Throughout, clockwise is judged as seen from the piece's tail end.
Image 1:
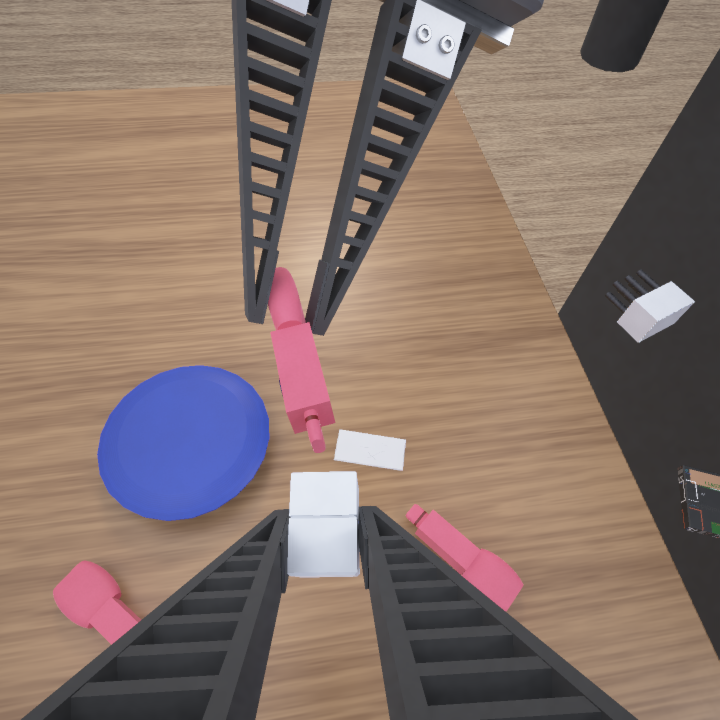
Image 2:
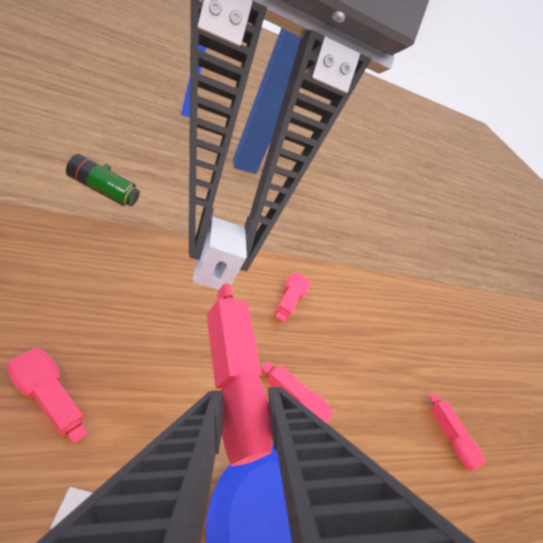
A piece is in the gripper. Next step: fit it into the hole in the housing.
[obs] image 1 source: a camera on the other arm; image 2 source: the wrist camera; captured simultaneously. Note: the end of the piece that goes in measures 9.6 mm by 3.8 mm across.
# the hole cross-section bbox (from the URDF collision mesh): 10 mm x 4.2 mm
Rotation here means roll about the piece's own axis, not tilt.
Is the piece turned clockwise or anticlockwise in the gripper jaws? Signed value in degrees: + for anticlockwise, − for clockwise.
-28
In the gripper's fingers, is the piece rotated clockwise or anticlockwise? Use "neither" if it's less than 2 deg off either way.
Clockwise
